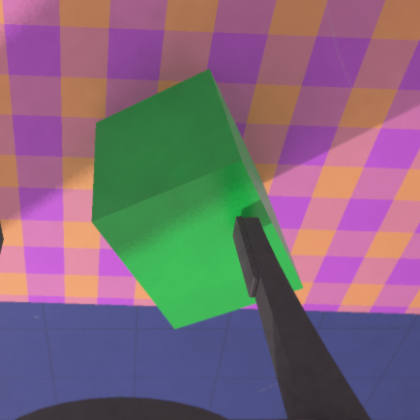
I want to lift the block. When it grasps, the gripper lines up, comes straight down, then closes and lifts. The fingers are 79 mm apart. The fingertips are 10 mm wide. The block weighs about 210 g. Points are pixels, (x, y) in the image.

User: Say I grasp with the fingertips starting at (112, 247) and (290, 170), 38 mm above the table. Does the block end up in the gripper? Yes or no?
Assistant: Yes
